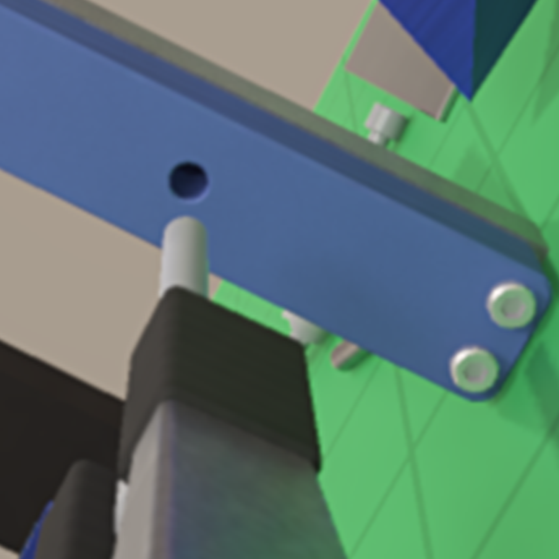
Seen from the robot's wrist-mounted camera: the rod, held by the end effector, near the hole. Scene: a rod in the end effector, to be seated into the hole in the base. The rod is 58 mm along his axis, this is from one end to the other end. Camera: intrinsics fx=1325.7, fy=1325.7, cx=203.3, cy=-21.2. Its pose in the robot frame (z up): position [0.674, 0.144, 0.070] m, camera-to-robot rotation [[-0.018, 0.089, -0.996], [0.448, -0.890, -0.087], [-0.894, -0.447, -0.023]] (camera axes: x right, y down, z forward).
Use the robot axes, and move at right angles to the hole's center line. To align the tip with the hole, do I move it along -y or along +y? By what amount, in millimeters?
-y, 2.9 mm

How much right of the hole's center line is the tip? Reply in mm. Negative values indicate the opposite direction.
+1.2
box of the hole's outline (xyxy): [169, 163, 208, 201]

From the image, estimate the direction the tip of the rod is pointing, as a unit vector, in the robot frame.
[-0.99, 0.09, 0.06]
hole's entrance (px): x=188, y=182

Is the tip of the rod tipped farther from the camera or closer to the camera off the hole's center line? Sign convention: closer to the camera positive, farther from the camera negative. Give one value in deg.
+1

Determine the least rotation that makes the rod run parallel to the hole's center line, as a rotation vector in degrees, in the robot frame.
[0, -4, 0]
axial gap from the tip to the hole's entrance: 28.4 mm

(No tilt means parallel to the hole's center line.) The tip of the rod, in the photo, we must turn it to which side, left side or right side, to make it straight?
right

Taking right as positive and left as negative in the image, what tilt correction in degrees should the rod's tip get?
4°

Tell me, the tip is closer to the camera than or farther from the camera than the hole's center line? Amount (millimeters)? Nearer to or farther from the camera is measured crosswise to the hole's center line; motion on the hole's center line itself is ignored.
closer, 2.7 mm

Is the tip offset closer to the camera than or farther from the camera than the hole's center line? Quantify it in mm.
closer, 2.7 mm
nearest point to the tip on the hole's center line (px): x=172, y=256
